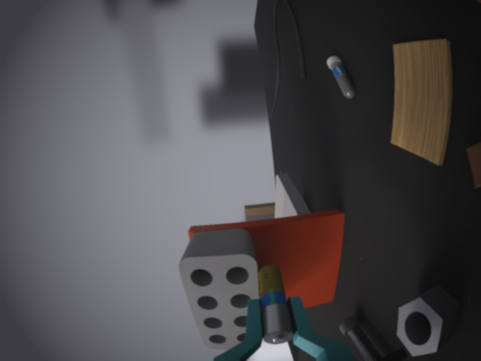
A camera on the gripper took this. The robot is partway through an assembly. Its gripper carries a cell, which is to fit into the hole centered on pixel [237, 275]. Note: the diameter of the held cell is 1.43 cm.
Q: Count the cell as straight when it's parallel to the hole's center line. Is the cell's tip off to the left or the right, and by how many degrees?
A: The right, 5°

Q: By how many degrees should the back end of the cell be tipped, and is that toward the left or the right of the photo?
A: 5°, toward the right.

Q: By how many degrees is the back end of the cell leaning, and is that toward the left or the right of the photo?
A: 5°, toward the left.

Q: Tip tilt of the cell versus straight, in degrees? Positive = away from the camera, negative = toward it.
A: -6°

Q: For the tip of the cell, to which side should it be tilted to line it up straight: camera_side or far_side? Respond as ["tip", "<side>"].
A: ["tip", "far_side"]

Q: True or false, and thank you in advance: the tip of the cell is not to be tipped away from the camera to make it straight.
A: False

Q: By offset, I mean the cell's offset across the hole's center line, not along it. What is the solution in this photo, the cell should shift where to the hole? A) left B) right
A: A

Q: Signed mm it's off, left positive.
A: -21.2 mm

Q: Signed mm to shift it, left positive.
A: 21.2 mm
